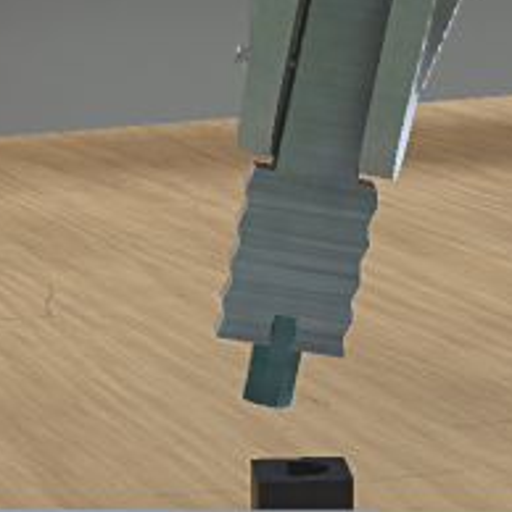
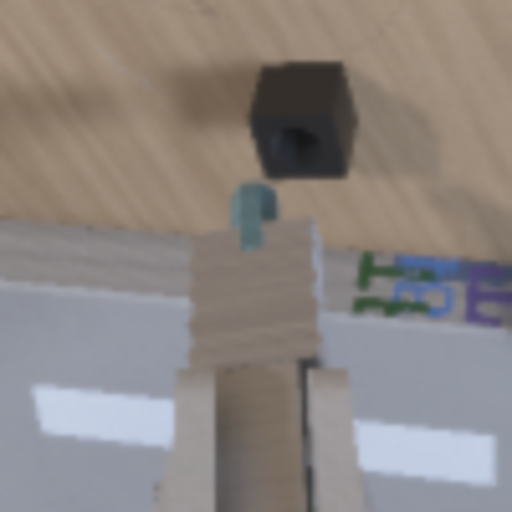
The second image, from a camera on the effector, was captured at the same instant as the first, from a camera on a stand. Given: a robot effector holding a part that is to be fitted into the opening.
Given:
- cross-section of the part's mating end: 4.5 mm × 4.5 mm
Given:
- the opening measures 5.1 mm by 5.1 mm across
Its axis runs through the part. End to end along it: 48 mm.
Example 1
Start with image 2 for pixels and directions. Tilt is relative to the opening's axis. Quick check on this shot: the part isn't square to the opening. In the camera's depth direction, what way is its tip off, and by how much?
Away from the camera, 4°

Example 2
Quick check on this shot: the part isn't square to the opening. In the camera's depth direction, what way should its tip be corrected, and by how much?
Toward the camera, 4°

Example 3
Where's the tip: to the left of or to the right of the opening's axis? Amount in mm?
3 mm left

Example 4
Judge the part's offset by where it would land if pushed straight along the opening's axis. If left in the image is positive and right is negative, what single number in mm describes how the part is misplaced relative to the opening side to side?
+3 mm

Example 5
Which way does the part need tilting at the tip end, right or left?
Right

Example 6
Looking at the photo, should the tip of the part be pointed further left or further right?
It should be pointed further right.
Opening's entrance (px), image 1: (301,469)
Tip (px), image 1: (265,401)
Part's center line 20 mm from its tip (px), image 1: (310,192)
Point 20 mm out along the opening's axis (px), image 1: (301,260)
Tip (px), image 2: (254,197)
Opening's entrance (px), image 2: (297,147)
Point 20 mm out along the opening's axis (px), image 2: (263,306)
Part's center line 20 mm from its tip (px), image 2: (259,364)
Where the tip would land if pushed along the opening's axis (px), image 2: (266,148)
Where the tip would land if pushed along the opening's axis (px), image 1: (265,470)
